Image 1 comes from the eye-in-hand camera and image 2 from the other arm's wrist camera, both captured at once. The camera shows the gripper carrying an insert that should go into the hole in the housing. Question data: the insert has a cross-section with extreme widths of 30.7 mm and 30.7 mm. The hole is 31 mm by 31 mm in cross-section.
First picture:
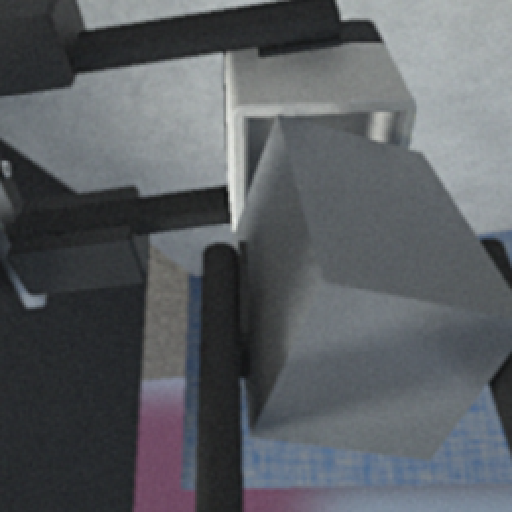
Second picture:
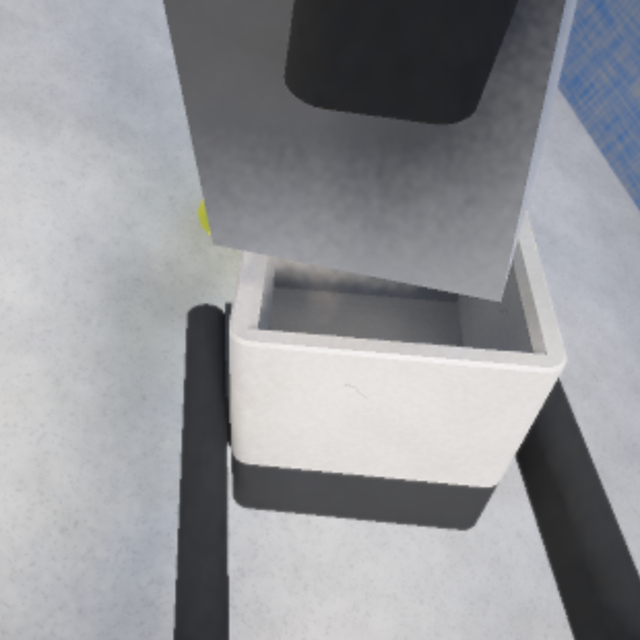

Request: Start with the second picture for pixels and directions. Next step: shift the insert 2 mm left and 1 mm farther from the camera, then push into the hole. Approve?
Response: Not yet. That move goes the wrong way. Tilt the insert's back end 7° right, pivoting on its tip. Roll it 18° counterclockwise, as seen from its back end. Shift the insert 2 mm right and 1 mm farther from the camera. Then guide it straight in.
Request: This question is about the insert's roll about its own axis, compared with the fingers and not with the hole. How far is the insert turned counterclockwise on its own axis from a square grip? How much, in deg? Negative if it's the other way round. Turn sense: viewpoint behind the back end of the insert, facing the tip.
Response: -17
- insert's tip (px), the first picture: (323, 200)
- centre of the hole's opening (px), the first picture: (319, 179)
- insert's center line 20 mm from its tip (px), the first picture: (342, 258)
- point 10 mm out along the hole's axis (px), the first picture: (327, 208)
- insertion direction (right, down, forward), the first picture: [-0.09, -0.69, 0.72]
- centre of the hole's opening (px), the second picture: (391, 245)
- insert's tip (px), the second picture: (387, 185)
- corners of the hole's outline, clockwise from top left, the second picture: (279, 167), (497, 182), (536, 347), (257, 323)
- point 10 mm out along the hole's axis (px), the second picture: (405, 179)
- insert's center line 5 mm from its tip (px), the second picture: (389, 147)
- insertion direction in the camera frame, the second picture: [-0.02, 0.67, 0.74]
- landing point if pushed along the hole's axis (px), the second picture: (375, 248)
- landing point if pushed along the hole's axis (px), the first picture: (315, 172)
